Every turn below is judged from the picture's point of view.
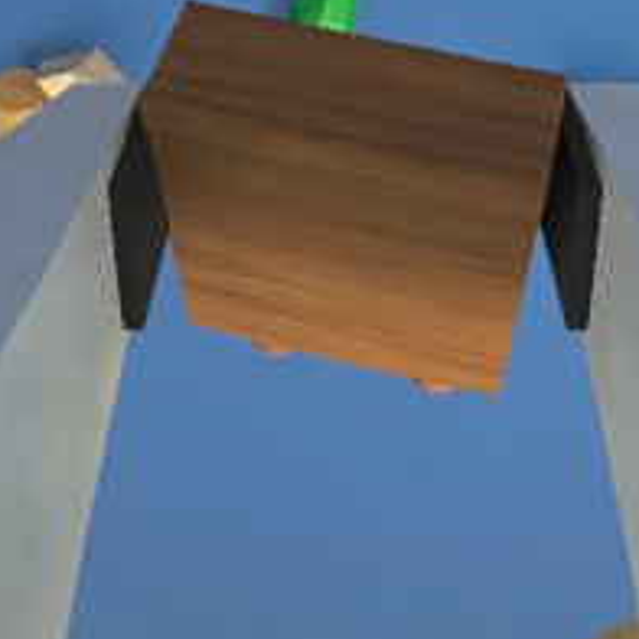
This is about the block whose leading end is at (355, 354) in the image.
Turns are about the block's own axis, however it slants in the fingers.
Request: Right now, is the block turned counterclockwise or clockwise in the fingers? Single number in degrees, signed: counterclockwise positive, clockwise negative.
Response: -15
